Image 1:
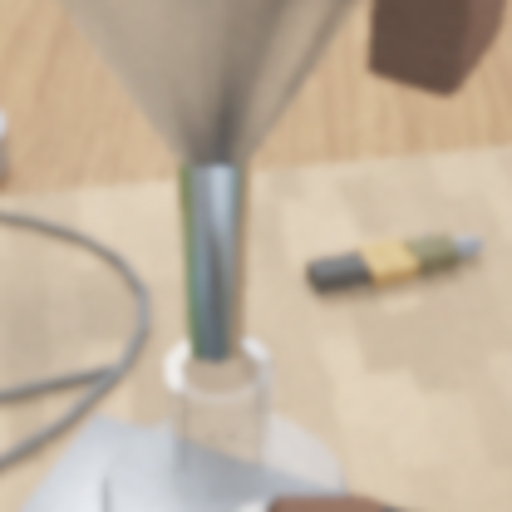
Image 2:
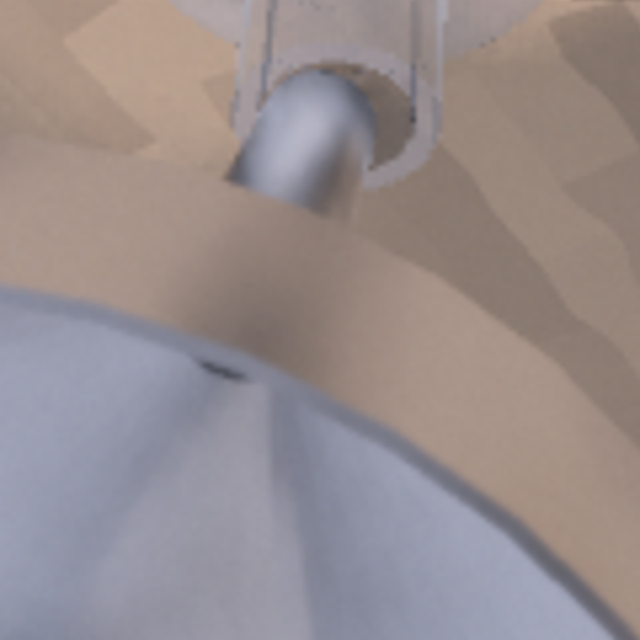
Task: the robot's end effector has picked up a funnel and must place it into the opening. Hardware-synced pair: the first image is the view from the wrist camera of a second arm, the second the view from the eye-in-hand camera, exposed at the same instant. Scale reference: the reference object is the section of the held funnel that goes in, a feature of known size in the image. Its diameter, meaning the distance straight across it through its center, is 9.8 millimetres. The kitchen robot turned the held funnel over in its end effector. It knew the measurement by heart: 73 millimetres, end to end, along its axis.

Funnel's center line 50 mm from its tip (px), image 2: (137, 573)
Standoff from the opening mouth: 1.4 mm
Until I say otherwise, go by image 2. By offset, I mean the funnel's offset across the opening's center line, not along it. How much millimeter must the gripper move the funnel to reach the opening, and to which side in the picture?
1.1 mm to the right
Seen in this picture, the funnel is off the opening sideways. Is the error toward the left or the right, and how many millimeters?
Toward the left, 1.1 mm
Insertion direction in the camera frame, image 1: [0.08, 0.74, 0.67]
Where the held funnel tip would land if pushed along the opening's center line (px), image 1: (215, 360)
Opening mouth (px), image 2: (335, 119)
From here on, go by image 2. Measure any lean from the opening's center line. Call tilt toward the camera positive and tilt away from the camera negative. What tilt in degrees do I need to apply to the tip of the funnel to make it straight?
+17.2°
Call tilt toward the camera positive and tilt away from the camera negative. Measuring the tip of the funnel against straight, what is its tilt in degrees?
-17.2°
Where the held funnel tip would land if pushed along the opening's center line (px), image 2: (321, 108)
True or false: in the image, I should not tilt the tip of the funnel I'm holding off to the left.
False
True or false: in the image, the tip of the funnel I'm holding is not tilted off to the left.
True
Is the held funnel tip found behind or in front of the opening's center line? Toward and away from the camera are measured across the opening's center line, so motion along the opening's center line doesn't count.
In front
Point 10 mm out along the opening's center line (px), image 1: (217, 308)
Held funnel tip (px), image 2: (319, 122)
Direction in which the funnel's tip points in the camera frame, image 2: [0.24, -0.52, 0.82]
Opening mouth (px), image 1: (219, 367)
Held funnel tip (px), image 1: (215, 352)
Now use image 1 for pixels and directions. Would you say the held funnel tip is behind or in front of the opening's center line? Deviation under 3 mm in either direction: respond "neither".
neither
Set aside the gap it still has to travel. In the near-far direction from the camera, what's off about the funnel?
It's too far from the camera.
